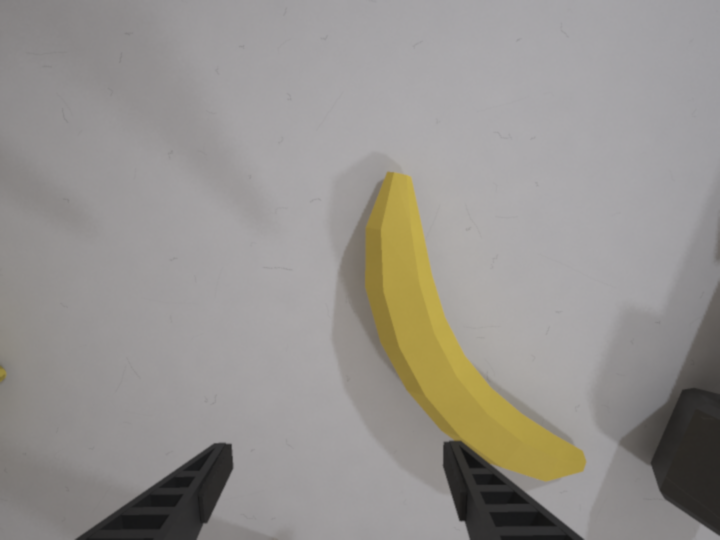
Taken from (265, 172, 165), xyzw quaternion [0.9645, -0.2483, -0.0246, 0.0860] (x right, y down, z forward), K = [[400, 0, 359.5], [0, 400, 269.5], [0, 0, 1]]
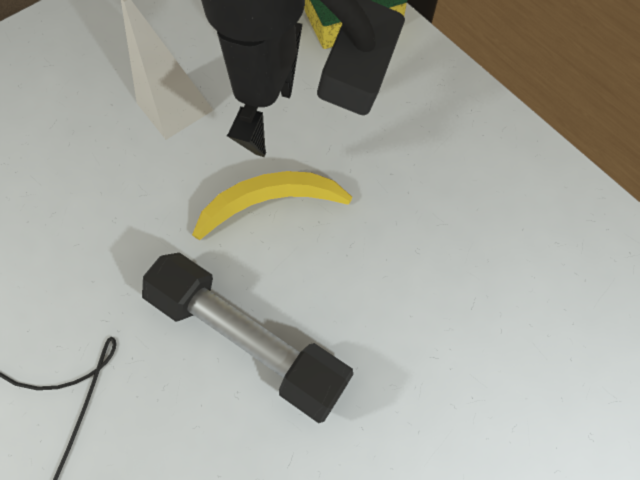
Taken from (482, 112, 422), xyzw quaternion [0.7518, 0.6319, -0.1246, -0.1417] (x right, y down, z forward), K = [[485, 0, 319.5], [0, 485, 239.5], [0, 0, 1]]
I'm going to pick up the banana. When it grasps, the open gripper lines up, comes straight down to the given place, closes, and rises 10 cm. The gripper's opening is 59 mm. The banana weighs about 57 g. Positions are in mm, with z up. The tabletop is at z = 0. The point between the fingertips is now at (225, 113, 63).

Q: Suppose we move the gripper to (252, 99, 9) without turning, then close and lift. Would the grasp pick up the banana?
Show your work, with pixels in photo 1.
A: Open fingertips: (348, 369) and (491, 367)
Their height above the table: 9 mm
Way in: clear.
The fingers overlap it by 15 mm from their tips.
Width at the pads: 35 mm
Once gripped, the pads press on it about 5° from head-on.
Weight: about 57 g
Center of mass: (450, 362), 6 mm horizontally from the middle of where it's gripped
The pads can hold that.
Answer: Yes

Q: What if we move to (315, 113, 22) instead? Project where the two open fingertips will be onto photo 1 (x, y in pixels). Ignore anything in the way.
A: (479, 275) and (642, 273)

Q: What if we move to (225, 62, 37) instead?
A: (329, 519) and (491, 518)

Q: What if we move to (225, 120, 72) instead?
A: (205, 454) and (436, 452)

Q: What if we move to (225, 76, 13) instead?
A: (317, 448) and (458, 447)
